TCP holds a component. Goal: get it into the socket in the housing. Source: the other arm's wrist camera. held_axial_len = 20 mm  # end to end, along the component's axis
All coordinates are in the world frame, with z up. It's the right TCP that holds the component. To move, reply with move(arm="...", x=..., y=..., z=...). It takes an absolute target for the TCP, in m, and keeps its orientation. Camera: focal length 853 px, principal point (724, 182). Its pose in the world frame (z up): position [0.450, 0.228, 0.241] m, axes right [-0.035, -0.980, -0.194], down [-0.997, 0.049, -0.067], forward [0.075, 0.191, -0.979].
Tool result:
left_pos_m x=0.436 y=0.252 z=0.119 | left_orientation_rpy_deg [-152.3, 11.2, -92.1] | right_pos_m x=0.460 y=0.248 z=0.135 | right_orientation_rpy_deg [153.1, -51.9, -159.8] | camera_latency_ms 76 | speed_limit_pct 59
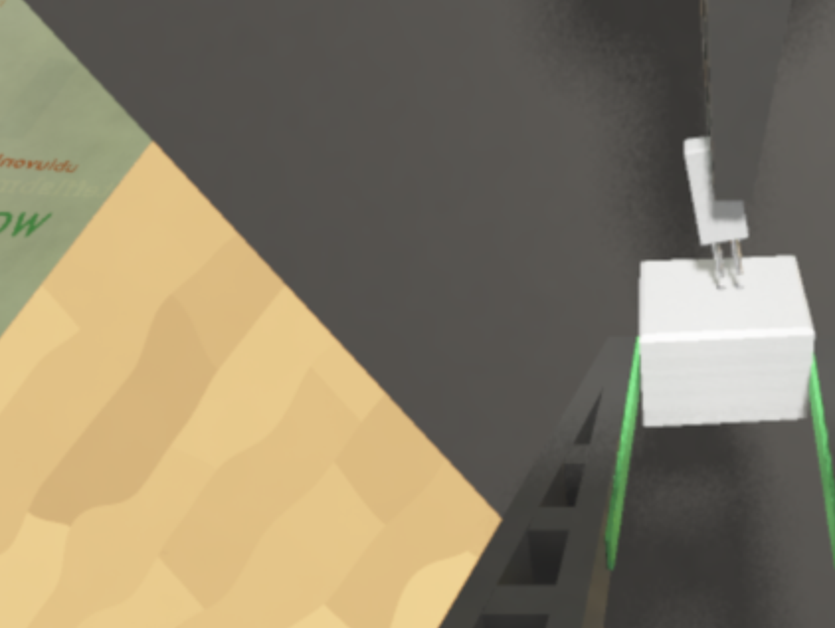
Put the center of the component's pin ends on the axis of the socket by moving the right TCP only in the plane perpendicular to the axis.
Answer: move(arm="right", x=0.462, y=0.248, z=0.133)
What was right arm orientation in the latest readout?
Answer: [153.1, -51.9, -159.8]
